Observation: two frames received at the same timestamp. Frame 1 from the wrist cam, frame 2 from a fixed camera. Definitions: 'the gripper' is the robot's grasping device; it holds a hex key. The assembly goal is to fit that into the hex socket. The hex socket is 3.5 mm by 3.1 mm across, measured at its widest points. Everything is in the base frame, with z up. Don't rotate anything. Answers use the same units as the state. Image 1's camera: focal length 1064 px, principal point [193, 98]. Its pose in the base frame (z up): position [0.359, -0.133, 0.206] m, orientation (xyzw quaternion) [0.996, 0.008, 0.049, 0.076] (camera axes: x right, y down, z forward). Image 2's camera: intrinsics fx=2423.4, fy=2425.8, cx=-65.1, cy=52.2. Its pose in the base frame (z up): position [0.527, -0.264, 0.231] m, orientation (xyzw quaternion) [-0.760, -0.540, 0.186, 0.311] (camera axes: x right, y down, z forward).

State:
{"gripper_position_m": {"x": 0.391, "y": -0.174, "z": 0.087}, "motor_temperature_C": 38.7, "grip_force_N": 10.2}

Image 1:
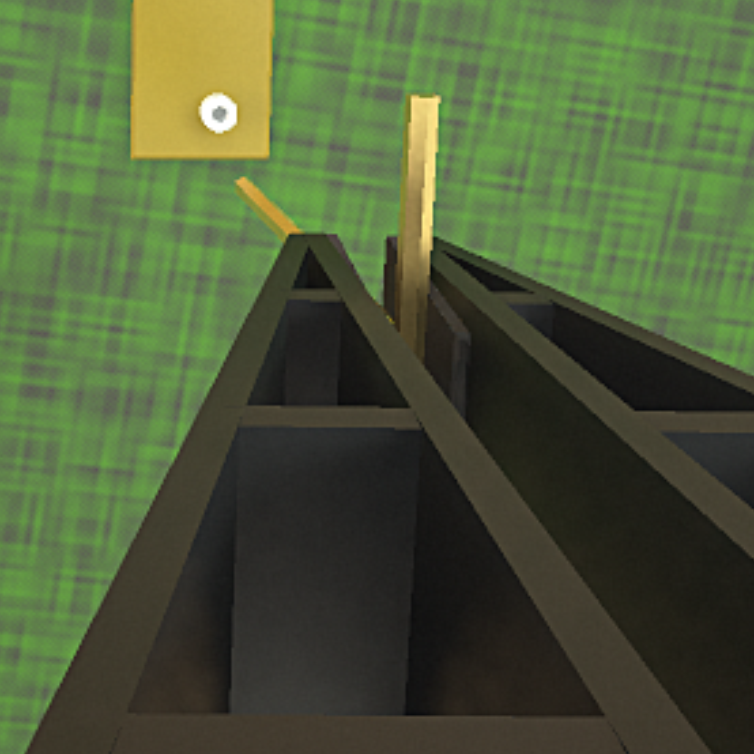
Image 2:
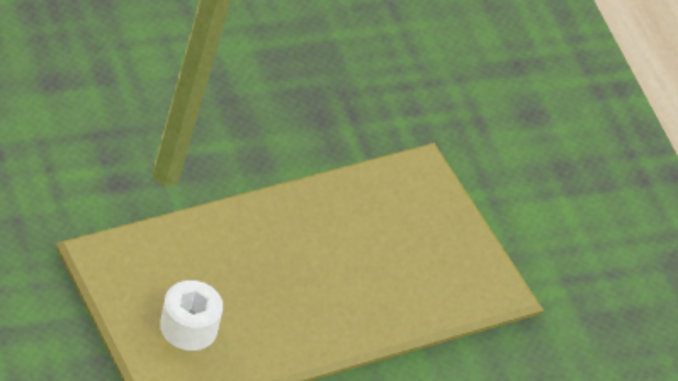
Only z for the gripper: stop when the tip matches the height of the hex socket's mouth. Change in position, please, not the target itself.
{"x": 0.000, "y": 0.000, "z": -0.027}
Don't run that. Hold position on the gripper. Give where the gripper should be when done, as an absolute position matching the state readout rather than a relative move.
{"x": 0.391, "y": -0.174, "z": 0.087}
